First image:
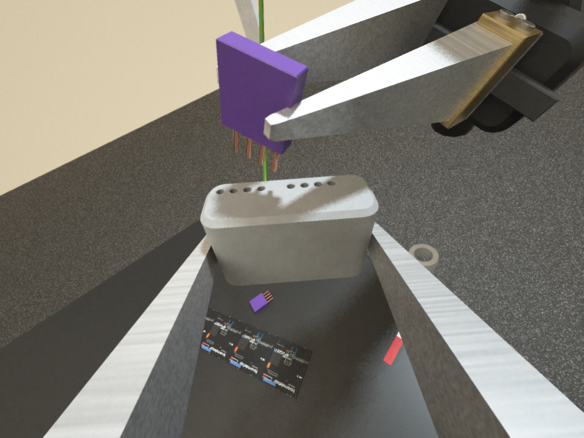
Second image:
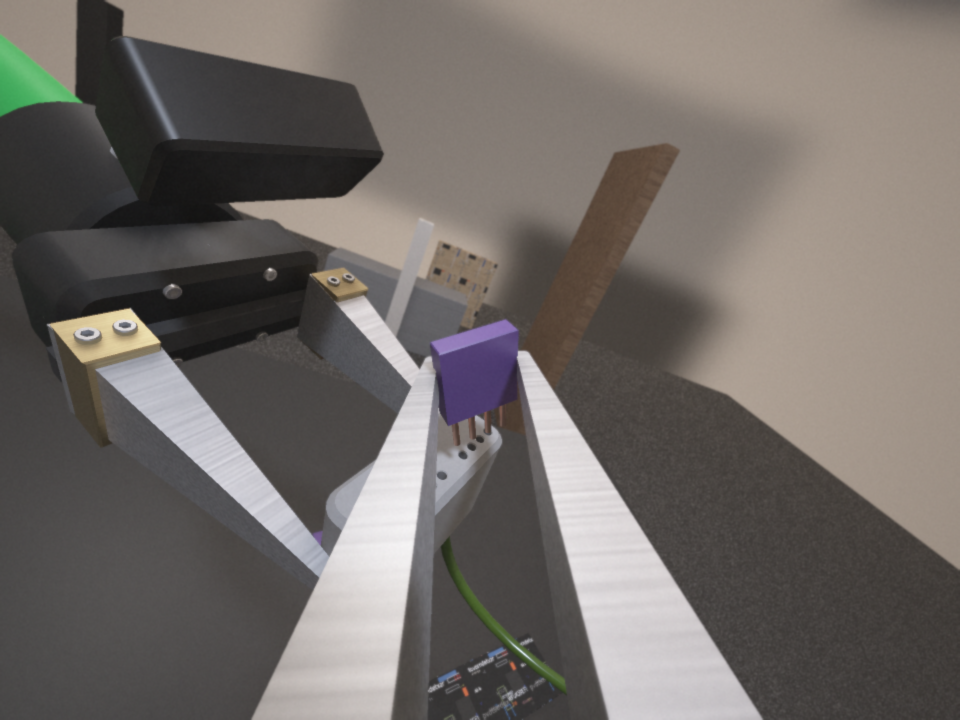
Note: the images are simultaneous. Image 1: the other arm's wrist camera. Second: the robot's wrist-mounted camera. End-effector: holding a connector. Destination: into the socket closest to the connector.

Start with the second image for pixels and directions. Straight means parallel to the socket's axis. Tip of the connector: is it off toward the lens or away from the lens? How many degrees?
Away from the lens, 8°
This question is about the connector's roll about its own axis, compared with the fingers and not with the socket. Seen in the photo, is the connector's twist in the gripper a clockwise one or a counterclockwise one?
It's a counterclockwise twist.
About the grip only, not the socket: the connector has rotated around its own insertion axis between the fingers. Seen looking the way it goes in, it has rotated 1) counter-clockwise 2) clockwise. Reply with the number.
1
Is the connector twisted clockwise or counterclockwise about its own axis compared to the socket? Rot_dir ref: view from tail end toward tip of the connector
clockwise
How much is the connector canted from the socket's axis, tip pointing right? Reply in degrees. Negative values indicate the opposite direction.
18
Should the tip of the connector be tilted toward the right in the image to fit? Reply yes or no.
no
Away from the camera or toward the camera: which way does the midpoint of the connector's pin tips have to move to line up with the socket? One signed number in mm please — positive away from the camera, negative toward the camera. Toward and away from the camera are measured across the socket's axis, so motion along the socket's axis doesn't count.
7
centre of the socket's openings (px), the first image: [240, 189]
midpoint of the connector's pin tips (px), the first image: [254, 159]
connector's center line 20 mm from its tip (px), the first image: [258, 108]
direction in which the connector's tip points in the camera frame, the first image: [-0.18, 0.52, 0.84]
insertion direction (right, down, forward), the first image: [0.05, 0.72, 0.69]
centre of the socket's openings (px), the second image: [476, 442]
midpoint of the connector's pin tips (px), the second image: [480, 433]
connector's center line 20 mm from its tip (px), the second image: [477, 380]
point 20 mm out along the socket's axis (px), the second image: [495, 396]
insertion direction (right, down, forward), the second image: [-0.29, 0.80, 0.53]
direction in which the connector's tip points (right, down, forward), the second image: [0.04, 0.81, 0.58]
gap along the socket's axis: 11 mm
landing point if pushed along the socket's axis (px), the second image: [470, 457]
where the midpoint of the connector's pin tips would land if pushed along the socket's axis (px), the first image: [259, 184]
